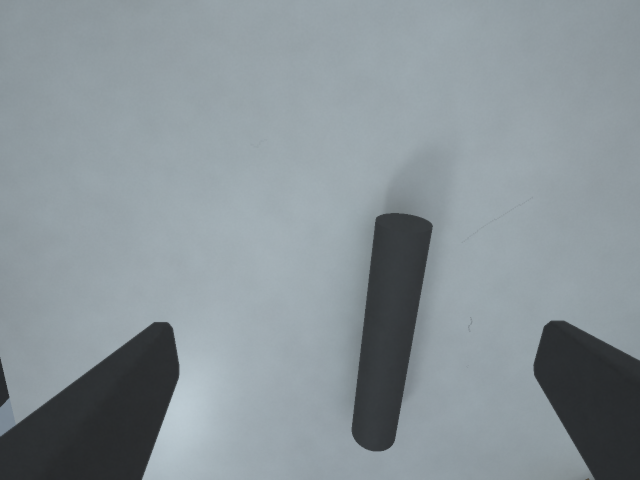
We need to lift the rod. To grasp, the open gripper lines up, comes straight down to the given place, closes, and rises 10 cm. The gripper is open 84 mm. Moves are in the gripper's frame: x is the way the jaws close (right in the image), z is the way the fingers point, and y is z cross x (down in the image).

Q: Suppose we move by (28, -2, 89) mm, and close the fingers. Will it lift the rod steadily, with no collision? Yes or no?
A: Yes

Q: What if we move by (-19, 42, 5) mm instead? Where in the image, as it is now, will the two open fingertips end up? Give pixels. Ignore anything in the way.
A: (136, 455) and (430, 453)

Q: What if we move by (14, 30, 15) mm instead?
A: (253, 397) and (533, 396)

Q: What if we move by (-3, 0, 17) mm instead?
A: (185, 306) and (491, 305)

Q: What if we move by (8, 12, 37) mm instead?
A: (244, 305) and (495, 305)
